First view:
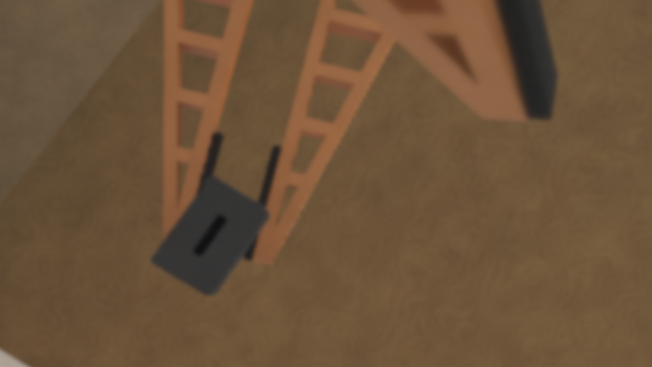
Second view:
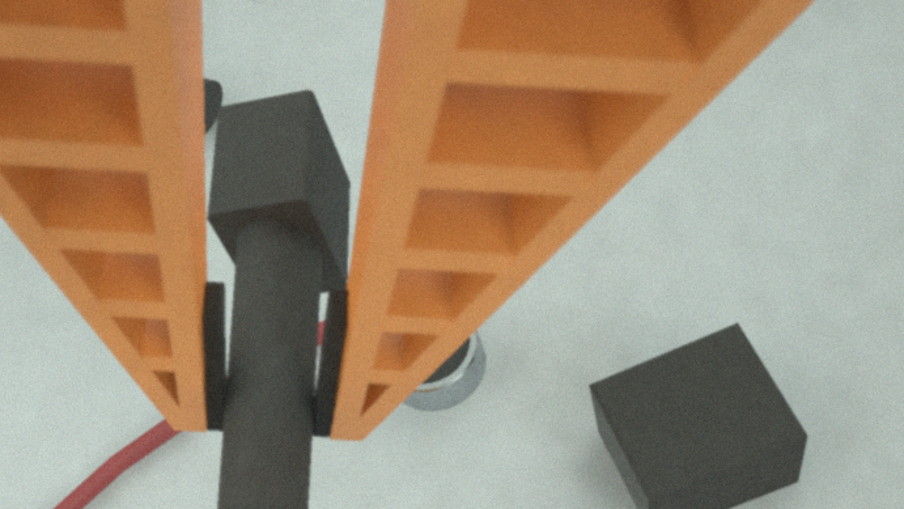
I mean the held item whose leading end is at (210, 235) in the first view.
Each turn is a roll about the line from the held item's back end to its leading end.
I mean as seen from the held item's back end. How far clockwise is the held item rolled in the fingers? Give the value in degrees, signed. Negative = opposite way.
-20
